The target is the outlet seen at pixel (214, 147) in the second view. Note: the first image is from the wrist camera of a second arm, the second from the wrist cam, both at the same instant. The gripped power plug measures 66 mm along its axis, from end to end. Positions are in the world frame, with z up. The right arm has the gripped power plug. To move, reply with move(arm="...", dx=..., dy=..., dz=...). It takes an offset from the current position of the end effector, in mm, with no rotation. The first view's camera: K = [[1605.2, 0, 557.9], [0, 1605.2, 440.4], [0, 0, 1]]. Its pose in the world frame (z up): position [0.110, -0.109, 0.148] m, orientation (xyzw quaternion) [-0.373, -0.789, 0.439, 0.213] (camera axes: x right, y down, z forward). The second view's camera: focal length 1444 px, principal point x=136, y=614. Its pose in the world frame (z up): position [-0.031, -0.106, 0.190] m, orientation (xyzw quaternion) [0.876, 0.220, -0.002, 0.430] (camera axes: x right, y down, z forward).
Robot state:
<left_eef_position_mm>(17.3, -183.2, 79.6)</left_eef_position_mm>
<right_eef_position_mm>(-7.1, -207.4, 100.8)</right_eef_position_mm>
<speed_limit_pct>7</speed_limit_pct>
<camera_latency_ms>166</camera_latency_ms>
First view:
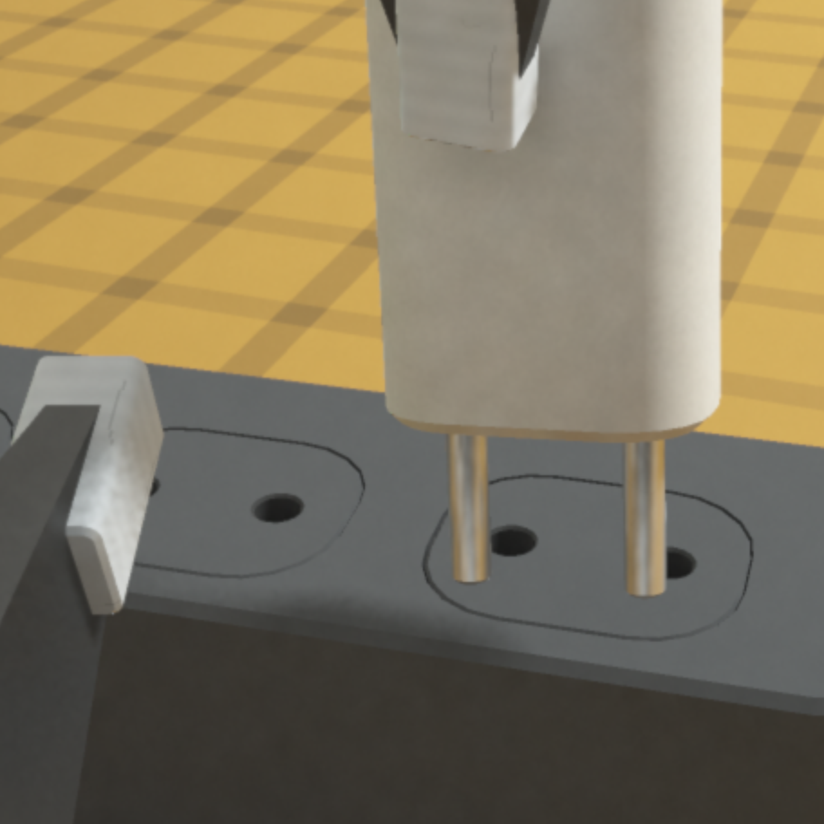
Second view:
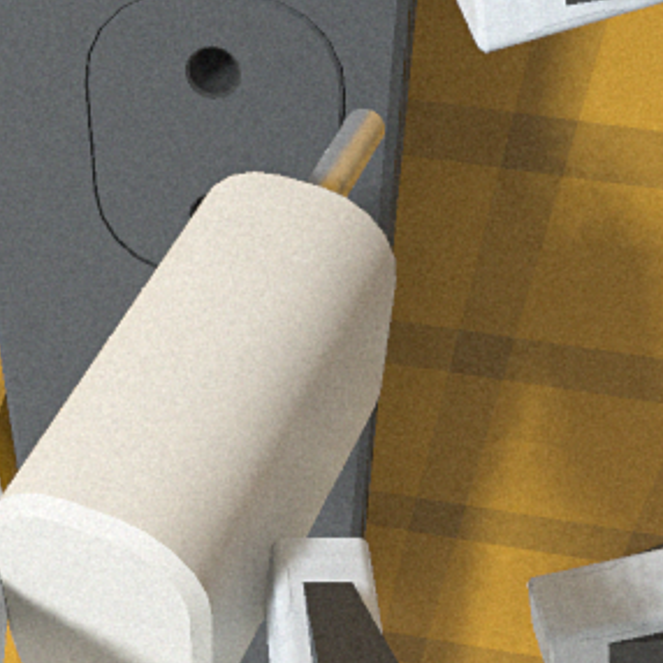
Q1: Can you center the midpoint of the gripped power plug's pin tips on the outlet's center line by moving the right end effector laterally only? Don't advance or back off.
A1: move(arm="right", dx=-16.1, dy=-8.1, dz=0.0)
